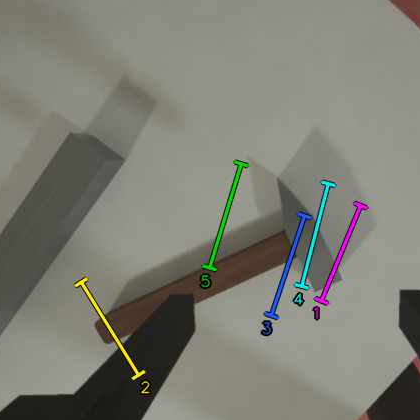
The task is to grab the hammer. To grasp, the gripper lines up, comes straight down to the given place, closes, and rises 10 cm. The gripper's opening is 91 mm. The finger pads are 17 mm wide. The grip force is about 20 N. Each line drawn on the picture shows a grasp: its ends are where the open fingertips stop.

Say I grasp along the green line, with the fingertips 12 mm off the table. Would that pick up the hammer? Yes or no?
No
